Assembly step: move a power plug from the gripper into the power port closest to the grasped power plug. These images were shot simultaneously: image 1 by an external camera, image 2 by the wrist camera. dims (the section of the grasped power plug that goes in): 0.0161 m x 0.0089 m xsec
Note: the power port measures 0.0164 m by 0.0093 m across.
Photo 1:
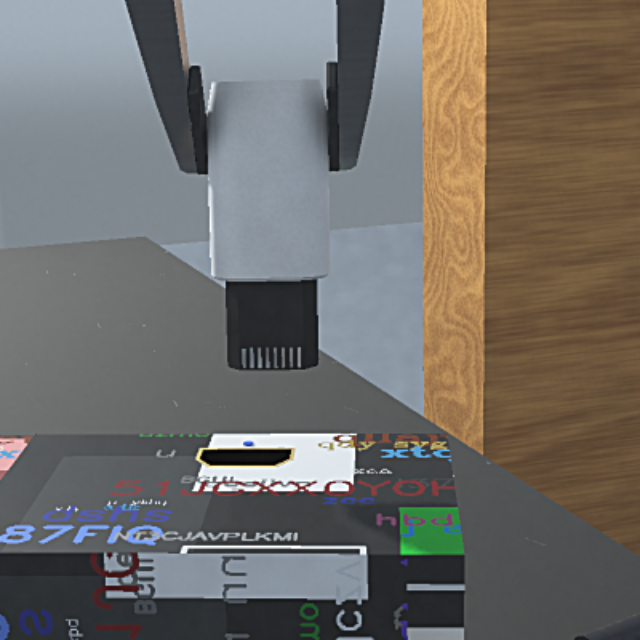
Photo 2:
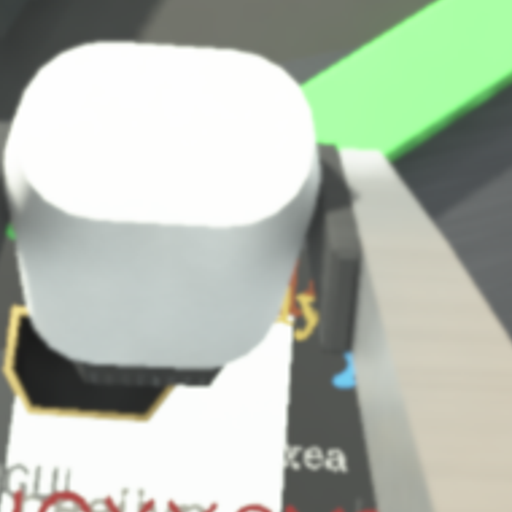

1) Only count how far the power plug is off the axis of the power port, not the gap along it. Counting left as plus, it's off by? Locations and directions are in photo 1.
-5.6 mm
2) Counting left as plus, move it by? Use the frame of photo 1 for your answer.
5.6 mm
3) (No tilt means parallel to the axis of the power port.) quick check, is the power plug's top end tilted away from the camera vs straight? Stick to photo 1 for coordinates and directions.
yes
